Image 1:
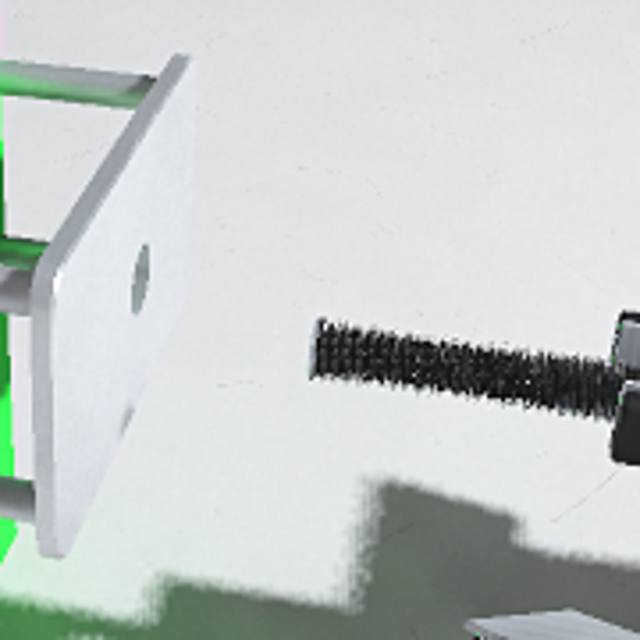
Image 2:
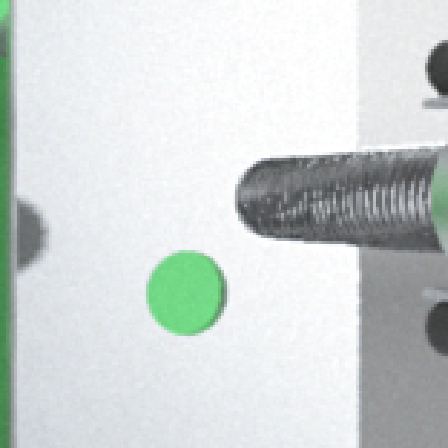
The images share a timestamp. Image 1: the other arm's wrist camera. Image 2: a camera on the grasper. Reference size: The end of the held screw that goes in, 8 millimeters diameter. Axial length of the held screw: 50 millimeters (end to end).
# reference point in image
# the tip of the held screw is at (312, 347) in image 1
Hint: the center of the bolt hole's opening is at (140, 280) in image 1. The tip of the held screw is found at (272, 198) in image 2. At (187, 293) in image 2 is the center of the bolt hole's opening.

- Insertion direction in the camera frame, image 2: [-0.26, 0.00, 0.97]
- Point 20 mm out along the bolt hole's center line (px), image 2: (254, 305)
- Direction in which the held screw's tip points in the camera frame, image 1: [-0.97, -0.14, 0.20]
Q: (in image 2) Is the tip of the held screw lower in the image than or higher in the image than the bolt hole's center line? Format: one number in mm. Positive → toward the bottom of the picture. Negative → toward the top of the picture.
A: -10.2
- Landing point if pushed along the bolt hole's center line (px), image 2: (190, 198)
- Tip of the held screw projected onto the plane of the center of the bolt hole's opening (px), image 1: (119, 318)
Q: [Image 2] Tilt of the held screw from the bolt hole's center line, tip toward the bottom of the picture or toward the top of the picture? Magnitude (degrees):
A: 0 degrees
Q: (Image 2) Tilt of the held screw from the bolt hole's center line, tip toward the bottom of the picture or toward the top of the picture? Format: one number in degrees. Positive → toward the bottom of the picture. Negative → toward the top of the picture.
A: 0
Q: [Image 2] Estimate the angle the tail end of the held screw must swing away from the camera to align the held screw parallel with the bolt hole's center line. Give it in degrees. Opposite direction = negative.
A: 0
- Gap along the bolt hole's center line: 23.5 mm
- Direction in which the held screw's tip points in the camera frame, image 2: [-0.26, 0.00, 0.97]
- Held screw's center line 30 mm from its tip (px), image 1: (564, 384)
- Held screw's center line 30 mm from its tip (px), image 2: (424, 198)
